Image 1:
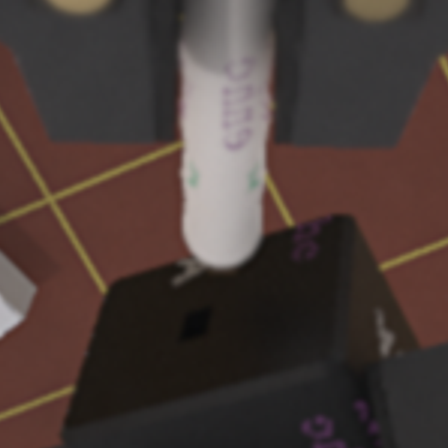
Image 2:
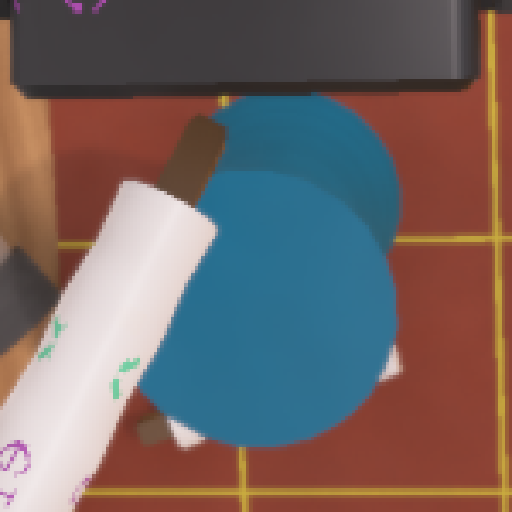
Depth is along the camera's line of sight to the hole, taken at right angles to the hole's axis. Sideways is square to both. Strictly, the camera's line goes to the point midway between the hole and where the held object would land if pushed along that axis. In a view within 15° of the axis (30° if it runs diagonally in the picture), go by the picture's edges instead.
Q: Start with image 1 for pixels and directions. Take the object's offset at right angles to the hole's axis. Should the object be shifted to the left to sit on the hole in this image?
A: Yes

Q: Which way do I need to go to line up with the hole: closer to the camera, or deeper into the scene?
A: Closer to the camera.

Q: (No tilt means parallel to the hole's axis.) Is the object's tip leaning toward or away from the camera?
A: It's leaning away from the camera.

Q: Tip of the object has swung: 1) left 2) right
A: 1

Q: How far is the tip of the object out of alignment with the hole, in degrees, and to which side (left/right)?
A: 15 degrees, left

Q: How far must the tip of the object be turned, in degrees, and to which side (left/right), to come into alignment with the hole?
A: 15 degrees, right
